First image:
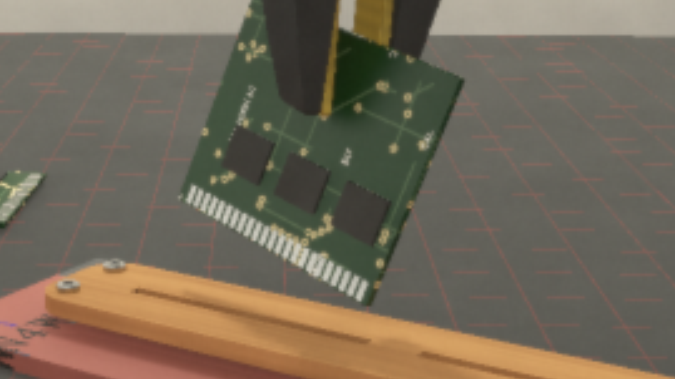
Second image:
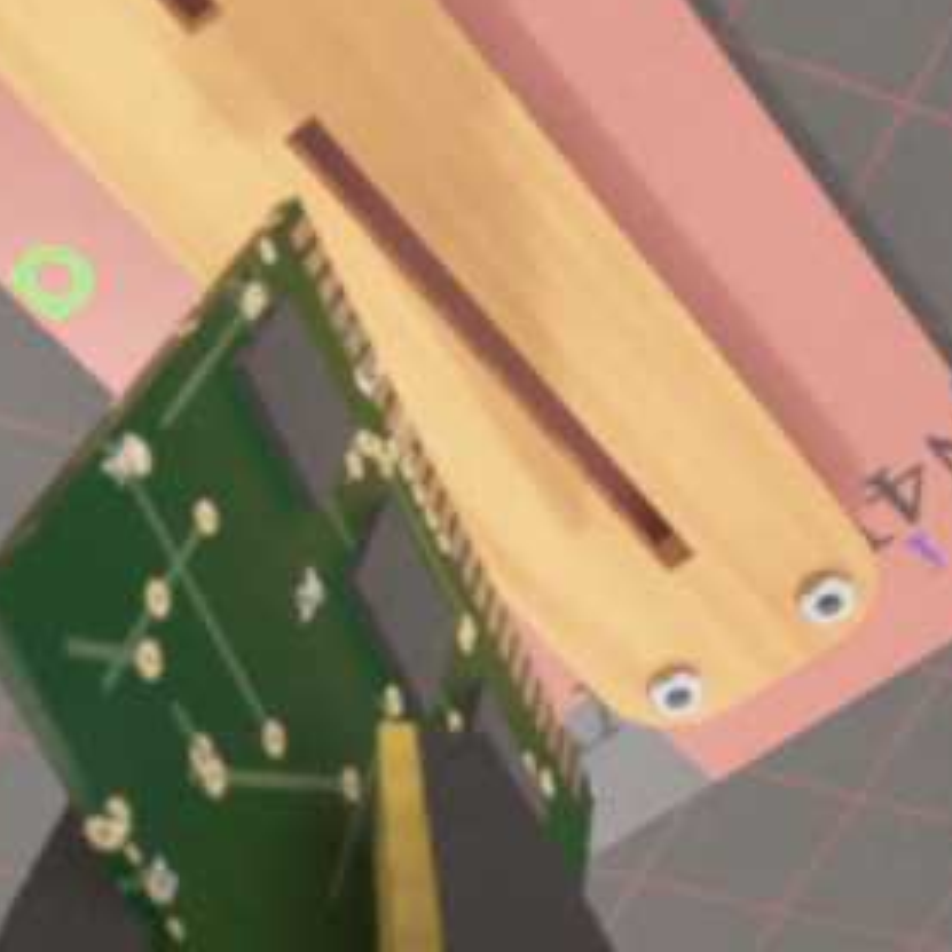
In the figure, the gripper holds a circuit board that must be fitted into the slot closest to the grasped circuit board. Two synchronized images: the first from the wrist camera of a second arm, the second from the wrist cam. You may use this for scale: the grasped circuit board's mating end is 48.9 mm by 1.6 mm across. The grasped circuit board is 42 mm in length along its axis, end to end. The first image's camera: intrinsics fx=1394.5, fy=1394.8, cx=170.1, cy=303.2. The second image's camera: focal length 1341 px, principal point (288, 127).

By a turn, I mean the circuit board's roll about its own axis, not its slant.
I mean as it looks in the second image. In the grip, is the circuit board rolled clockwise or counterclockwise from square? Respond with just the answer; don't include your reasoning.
counterclockwise
